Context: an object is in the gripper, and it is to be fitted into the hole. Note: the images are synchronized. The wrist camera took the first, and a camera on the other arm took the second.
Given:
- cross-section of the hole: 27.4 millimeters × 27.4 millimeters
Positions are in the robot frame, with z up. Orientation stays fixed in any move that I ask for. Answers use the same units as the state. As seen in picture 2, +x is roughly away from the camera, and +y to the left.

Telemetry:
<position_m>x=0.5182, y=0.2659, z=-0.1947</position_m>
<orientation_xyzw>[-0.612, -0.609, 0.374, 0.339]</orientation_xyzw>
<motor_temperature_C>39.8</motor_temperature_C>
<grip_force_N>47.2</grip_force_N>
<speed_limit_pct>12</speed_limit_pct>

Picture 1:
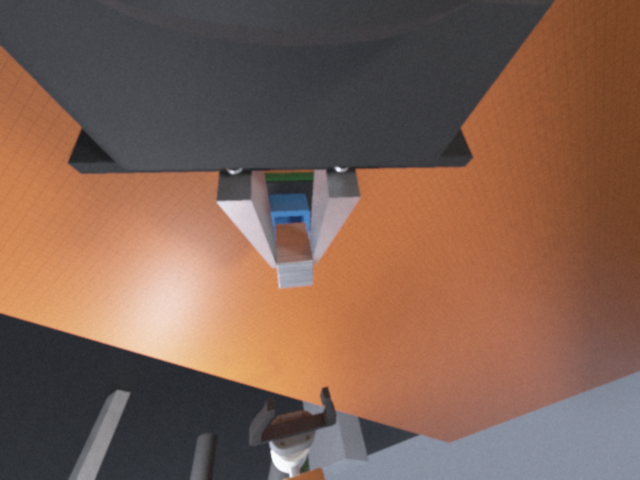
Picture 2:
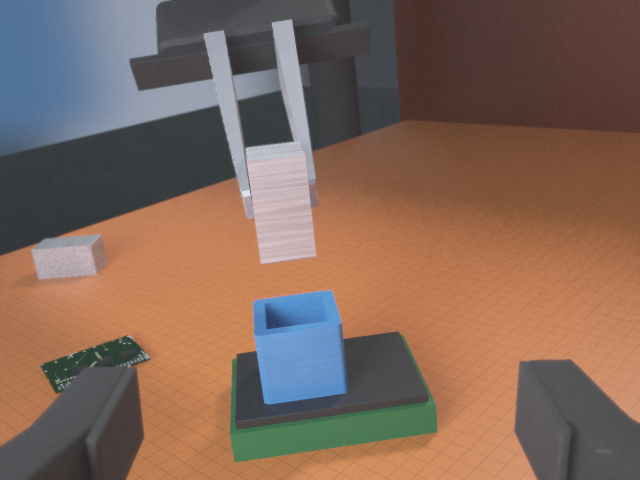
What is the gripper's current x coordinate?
0.5182 m

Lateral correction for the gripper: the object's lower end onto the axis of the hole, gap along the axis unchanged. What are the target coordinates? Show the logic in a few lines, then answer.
Now at x=0.5182, y=0.2659, z=-0.1947
Move by x=-0.0106, y=-0.0004, z=0.0000
x: 0.5182 - 0.0106 = 0.5076
y: 0.2659 - 0.0004 = 0.2655
z: -0.1947 + 0.0000 = -0.1947
Answer: x=0.5076, y=0.2655, z=-0.1947
